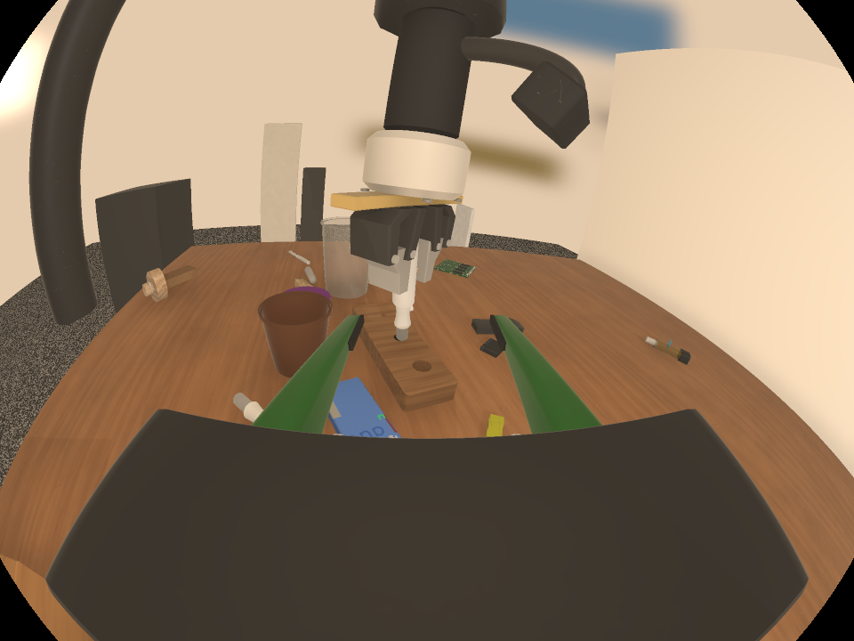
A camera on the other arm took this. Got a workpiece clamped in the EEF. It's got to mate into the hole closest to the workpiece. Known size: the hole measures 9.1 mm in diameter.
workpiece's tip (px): (402, 336)
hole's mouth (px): (400, 337)
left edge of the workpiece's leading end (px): (396, 336)
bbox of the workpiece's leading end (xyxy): [396, 332, 407, 340]
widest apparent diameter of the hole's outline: 12 px
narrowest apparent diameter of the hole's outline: 6 px
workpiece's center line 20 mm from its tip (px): (402, 316)
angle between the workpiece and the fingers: 16.1 degrees
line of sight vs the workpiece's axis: 42.5 degrees
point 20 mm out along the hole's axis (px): (403, 313)
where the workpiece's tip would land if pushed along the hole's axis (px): (401, 340)
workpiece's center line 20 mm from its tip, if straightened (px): (405, 312)
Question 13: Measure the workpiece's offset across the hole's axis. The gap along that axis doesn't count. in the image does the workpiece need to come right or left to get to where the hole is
left
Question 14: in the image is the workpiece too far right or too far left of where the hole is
too far right
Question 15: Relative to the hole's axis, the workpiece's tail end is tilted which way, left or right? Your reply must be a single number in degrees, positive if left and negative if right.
3.3
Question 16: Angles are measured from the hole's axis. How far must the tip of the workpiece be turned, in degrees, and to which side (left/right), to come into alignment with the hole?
3.3 degrees, left
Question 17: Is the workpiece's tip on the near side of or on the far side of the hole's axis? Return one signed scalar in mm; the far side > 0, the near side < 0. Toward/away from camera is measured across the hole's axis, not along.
-3
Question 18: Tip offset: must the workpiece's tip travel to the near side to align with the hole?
no
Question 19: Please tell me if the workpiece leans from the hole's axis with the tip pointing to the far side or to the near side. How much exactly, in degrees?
far side, 15.9 degrees
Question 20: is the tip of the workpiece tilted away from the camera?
yes
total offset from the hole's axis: 4 mm
